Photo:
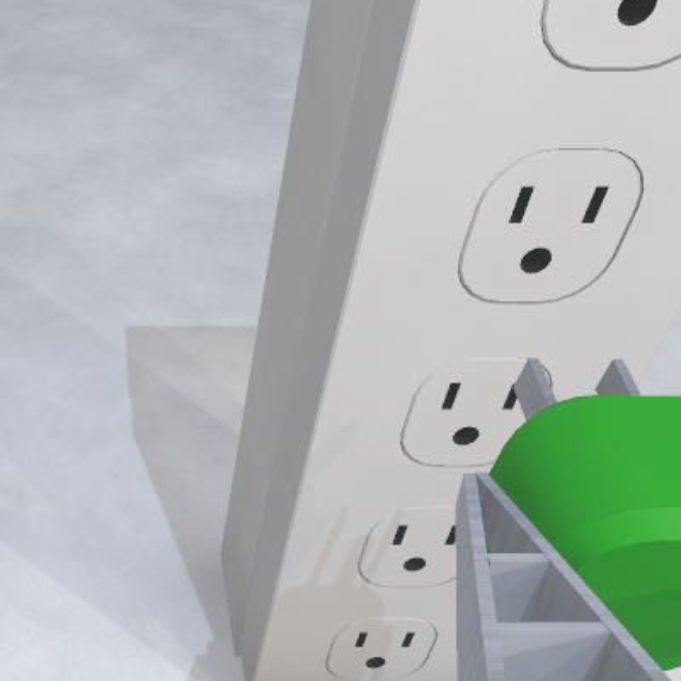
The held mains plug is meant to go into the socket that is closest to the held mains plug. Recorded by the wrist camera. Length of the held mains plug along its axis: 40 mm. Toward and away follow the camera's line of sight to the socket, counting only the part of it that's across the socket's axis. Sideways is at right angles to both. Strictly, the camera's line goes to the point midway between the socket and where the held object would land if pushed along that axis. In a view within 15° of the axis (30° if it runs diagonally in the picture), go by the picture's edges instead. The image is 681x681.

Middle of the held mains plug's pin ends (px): x=553, y=395
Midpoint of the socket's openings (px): x=547, y=231
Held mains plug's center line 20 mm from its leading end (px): x=595, y=494
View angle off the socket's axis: 38.8°
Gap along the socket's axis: 33 mm
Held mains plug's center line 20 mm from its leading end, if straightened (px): x=603, y=485
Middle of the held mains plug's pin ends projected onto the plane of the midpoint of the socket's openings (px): x=488, y=279
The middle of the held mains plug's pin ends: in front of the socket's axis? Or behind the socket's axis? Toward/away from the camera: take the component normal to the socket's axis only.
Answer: Behind
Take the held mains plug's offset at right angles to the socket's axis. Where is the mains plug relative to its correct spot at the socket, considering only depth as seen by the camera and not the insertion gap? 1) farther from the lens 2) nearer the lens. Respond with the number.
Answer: 1
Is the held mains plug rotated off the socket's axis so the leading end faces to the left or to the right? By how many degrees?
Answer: 4.5° right
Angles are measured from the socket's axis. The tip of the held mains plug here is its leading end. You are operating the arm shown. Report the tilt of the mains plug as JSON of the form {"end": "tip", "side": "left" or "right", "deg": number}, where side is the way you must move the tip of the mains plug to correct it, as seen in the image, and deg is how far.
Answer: {"end": "tip", "side": "left", "deg": 4.5}
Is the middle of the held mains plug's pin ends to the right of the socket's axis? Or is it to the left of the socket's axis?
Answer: Left
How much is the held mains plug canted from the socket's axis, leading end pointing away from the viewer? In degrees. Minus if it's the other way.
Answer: -3.4
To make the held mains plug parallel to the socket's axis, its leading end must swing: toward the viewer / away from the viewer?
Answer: Away
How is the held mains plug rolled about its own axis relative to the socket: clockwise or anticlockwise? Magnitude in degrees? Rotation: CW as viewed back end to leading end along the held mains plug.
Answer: 0.0°
